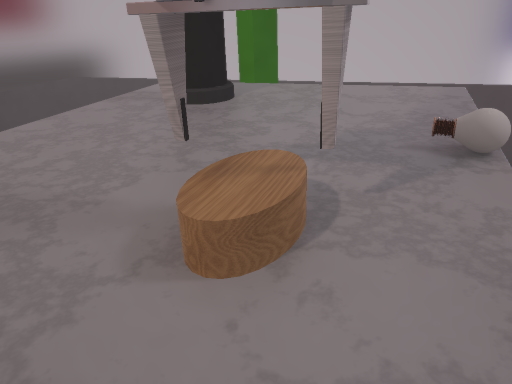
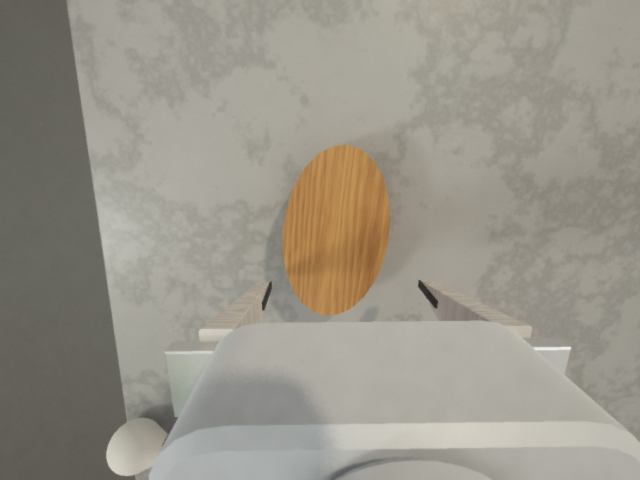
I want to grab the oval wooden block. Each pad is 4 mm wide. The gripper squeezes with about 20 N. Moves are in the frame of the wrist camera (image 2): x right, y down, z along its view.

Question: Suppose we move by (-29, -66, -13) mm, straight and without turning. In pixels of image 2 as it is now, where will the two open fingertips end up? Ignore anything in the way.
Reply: (211, 158) and (369, 157)

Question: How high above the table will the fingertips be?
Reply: 37 mm

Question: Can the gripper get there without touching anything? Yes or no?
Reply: Yes
